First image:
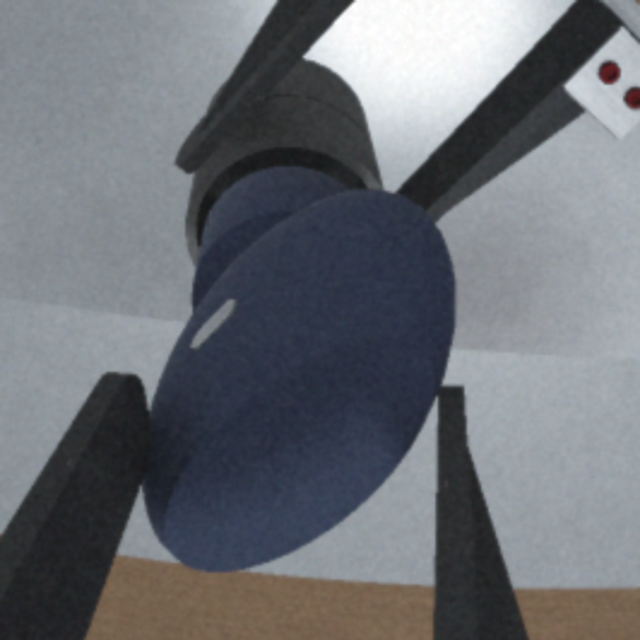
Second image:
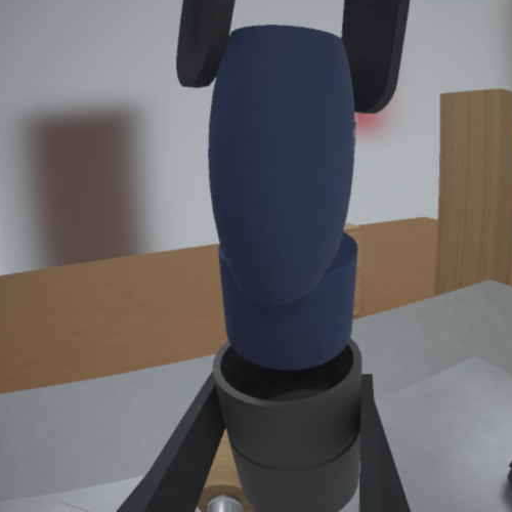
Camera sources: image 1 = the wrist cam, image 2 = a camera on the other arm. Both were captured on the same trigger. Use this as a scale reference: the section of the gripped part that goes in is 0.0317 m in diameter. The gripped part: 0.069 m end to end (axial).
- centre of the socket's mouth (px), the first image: (288, 232)
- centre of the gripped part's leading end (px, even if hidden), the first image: (288, 245)
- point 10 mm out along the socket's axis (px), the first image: (289, 257)
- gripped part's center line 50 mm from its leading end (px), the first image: (291, 385)
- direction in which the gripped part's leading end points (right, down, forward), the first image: [-0.08, -0.24, 0.97]
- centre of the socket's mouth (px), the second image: (286, 357)
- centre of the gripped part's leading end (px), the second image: (289, 331)
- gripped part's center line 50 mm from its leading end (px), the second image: (288, 129)
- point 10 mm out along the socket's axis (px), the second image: (283, 326)
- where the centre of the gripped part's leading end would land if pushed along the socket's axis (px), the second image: (291, 361)
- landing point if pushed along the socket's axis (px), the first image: (287, 222)

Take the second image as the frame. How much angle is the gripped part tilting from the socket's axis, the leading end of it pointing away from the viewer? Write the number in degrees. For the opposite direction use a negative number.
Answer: 5

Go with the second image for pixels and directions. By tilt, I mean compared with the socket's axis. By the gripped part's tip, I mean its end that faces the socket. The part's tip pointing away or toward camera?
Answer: away

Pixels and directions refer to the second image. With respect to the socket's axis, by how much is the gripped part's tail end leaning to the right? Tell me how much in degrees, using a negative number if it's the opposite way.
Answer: 3

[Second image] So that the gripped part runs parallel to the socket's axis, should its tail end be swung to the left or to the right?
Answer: left

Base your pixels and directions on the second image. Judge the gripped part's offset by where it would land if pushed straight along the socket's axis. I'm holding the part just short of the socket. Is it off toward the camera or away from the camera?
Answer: It's off toward the camera.

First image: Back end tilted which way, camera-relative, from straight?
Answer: Toward the camera.

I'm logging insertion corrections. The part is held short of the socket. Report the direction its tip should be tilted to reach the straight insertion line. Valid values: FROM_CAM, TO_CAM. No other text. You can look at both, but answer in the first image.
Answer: TO_CAM
